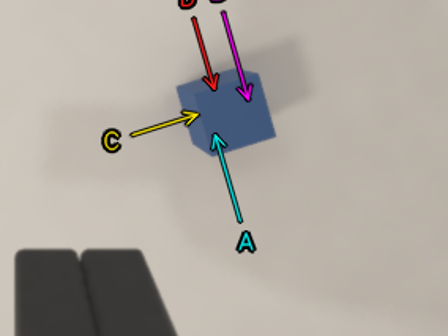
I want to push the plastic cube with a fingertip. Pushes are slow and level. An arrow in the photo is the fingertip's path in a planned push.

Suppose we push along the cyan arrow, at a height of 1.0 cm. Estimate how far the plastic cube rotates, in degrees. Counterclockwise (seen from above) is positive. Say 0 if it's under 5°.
-17
